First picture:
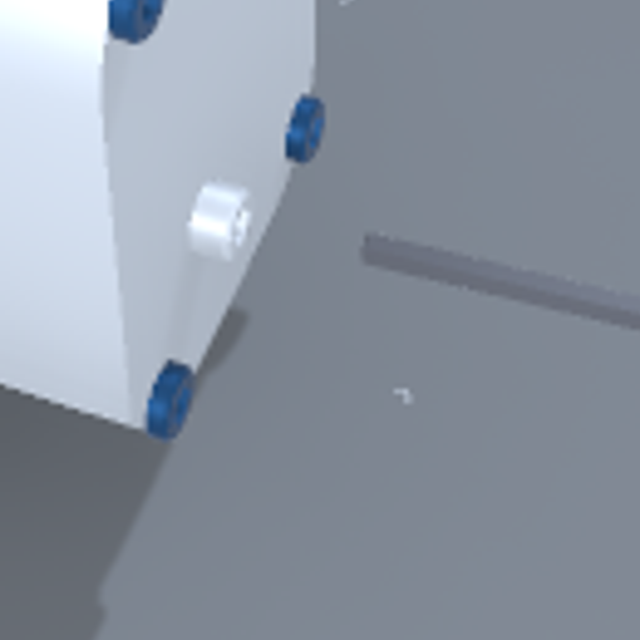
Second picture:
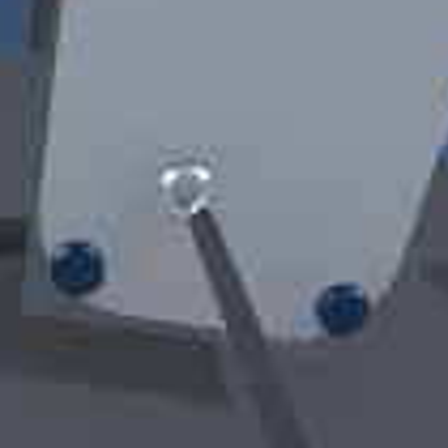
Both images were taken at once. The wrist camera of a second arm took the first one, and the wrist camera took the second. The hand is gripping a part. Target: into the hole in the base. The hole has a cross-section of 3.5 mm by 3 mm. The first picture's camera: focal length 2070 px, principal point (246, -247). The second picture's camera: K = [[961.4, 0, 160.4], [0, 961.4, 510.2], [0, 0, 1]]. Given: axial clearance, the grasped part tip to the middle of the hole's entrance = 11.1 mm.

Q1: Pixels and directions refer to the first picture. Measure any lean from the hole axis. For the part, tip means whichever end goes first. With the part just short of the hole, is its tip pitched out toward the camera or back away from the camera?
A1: Out toward the camera
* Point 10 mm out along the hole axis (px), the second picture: (194, 228)
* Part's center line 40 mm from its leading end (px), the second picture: (284, 429)
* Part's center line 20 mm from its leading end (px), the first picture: (599, 303)
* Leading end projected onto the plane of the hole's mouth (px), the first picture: (242, 212)
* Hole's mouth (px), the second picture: (187, 195)

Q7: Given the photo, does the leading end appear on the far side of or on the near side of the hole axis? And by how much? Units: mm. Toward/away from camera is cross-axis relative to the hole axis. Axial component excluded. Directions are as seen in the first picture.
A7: Near side, 0.8 mm

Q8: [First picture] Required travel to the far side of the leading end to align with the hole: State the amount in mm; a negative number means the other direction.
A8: +0.8

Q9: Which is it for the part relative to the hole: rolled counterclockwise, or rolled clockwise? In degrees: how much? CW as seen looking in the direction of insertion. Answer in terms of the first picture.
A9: Unclear from this view: probably between 6.0 deg clockwise and 33.0 deg counterclockwise. I'd look again from closer, or from another side.

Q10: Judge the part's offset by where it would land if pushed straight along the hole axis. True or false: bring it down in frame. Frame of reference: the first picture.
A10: True

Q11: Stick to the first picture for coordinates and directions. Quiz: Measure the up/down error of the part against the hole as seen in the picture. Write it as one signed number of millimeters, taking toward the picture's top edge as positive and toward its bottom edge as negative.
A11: +1.1 mm
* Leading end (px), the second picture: (201, 220)
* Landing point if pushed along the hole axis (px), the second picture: (192, 185)
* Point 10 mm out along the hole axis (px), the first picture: (351, 257)
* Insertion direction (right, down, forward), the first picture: [-0.93, -0.20, 0.31]
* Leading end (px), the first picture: (364, 247)
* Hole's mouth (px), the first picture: (241, 225)

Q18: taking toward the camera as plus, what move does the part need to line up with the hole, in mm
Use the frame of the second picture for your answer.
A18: -1.0 mm

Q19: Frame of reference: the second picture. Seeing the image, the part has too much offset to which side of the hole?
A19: The right
